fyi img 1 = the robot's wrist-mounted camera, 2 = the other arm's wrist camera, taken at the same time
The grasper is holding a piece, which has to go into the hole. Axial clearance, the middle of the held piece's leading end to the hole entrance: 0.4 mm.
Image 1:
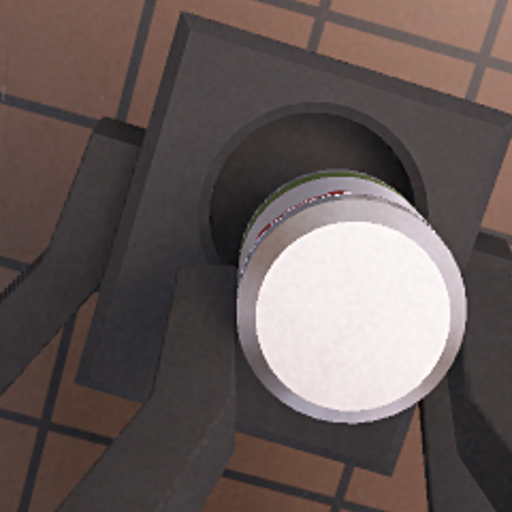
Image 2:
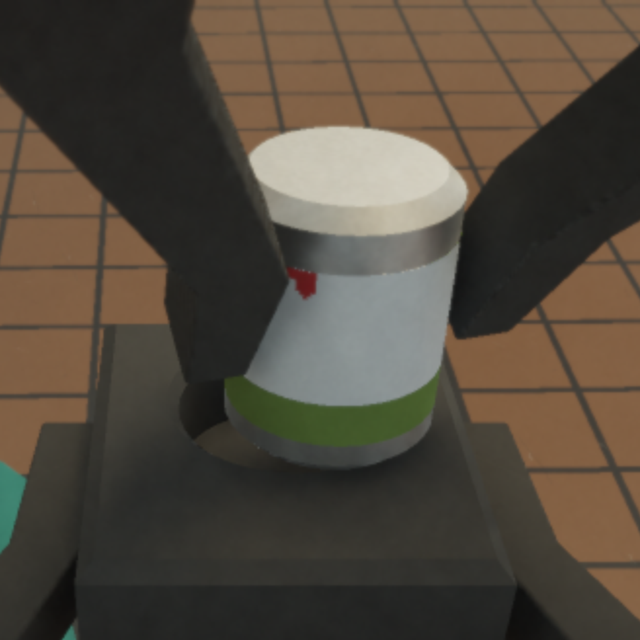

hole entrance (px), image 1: (312,218)
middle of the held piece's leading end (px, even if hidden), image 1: (333,261)
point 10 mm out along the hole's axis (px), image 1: (317,231)
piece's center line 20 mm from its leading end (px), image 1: (345,295)
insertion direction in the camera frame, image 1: [0.01, -0.22, 0.98]
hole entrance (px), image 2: (287,398)
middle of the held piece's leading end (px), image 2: (326,417)
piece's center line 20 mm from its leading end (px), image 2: (339,262)
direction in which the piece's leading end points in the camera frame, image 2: [0.00, 0.80, 0.60]
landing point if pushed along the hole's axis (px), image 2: (326,420)
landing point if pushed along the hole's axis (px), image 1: (333,261)
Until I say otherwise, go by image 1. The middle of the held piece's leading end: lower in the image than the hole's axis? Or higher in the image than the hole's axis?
lower
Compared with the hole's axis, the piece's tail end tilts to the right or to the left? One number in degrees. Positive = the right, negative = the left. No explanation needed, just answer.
0.0
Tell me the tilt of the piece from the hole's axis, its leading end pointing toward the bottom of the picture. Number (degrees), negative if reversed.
0.0
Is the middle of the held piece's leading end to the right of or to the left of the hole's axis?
right
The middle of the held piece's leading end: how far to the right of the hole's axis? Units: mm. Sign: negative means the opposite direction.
3
